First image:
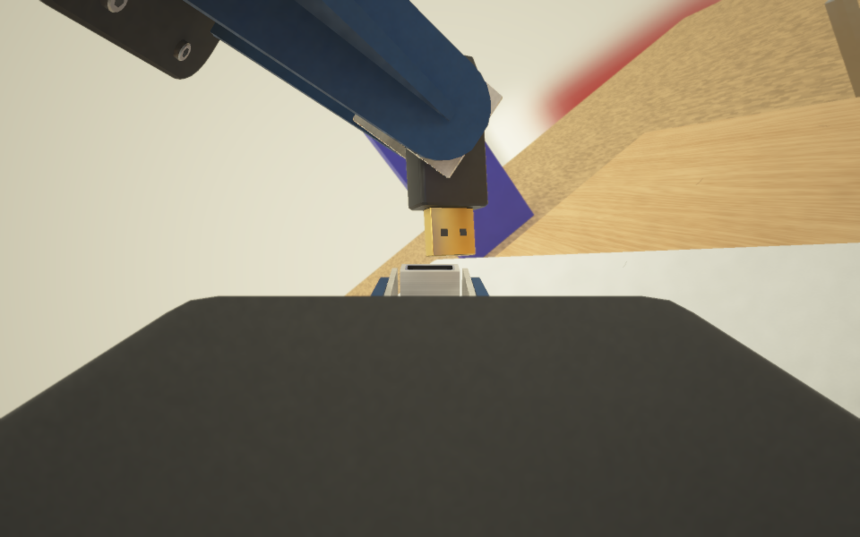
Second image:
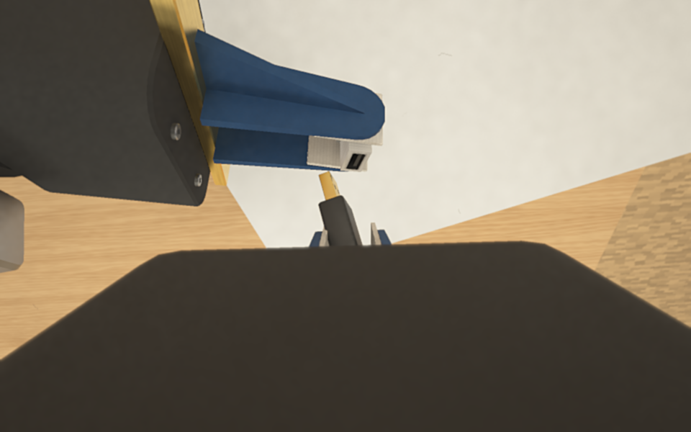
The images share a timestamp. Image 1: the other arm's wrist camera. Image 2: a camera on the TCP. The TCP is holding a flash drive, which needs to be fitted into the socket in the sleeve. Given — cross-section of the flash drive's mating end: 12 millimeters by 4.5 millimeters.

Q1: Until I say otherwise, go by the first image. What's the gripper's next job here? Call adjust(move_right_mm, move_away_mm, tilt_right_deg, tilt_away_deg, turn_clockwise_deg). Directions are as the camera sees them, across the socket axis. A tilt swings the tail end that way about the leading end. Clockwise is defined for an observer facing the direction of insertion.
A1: adjust(-5.5, 10.0, 3, -14, 25)
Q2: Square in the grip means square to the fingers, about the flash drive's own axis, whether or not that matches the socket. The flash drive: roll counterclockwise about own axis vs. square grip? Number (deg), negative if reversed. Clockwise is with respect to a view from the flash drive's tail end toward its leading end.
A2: 11
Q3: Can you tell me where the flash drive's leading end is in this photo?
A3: [450, 255]
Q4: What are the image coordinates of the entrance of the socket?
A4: [430, 267]
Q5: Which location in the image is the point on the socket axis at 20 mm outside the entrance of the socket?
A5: [430, 195]
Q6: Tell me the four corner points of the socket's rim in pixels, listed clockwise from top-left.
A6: [407, 265], [452, 265], [453, 269], [406, 269]
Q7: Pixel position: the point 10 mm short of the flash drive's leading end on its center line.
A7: [448, 216]
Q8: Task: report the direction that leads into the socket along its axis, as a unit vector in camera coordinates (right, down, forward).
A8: [0.00, 0.97, 0.24]
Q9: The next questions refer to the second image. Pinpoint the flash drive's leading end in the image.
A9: [327, 178]
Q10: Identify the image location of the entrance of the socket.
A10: [355, 161]
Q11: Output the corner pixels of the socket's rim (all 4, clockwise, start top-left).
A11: [352, 153], [366, 154], [357, 169], [345, 168]
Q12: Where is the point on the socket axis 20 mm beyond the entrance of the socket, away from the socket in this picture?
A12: [357, 209]
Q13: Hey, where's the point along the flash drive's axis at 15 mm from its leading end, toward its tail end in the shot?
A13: [337, 212]
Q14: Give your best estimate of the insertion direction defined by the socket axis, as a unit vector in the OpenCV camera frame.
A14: [-0.02, -0.94, 0.34]
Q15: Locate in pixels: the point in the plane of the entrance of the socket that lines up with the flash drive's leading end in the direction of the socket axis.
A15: [327, 165]
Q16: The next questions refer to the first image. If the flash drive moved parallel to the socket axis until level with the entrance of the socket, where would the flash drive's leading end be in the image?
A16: [450, 277]
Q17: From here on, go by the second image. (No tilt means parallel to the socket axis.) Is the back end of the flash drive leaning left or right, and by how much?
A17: Right, 14°
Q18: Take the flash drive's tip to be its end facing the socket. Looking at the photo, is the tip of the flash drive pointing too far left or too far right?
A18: It's pointing too far left.
